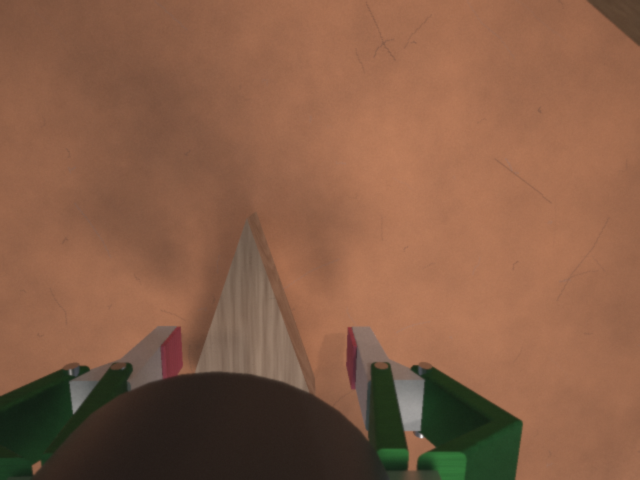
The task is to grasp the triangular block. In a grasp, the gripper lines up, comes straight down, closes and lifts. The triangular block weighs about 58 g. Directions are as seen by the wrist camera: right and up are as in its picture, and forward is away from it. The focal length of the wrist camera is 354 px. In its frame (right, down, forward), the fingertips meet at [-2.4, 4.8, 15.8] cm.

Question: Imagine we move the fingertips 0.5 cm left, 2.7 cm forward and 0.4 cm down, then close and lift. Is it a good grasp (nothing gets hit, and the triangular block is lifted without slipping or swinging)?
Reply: Yes

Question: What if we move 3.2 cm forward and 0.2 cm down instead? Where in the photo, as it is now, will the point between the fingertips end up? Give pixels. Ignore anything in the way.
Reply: [274, 331]

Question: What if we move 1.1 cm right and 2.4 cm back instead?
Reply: [285, 366]

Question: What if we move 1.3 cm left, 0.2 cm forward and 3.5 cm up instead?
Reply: [236, 268]

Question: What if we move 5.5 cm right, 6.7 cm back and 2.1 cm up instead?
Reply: [440, 341]

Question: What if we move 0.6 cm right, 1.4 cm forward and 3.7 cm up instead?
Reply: [281, 262]
